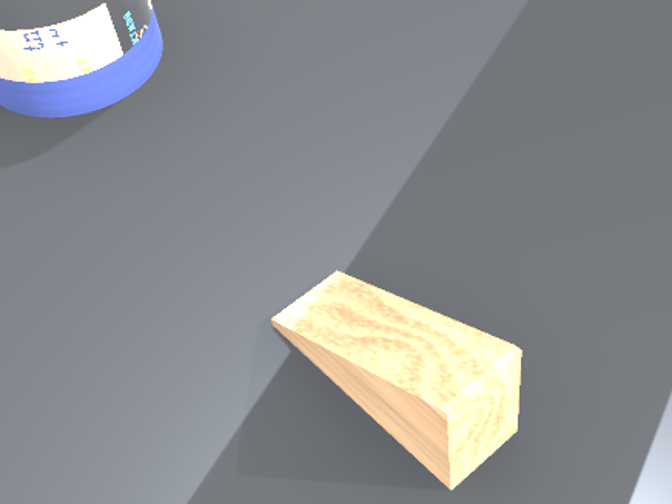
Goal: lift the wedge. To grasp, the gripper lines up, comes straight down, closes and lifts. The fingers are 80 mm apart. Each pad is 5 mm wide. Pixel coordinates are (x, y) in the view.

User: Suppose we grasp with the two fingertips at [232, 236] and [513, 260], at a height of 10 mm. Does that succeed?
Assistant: No
